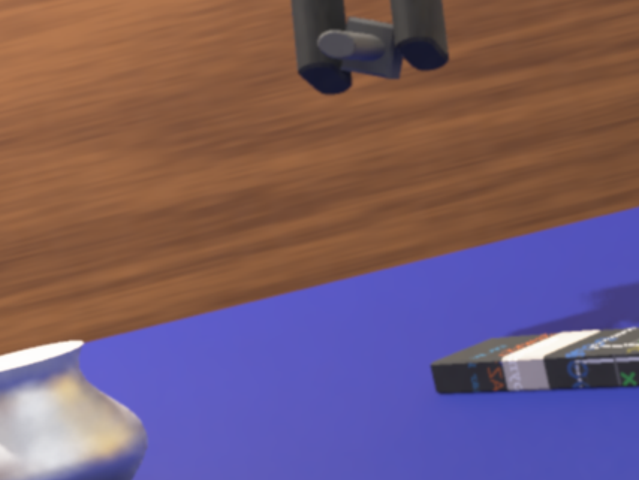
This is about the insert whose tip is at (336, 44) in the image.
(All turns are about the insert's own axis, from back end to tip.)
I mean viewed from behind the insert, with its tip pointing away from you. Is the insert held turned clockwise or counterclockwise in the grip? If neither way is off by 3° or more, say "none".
Counterclockwise

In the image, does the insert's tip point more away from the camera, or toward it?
Toward

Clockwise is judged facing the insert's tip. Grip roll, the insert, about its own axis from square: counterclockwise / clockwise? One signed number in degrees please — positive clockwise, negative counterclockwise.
24

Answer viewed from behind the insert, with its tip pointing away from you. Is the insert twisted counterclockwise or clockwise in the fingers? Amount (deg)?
Counterclockwise, 24°
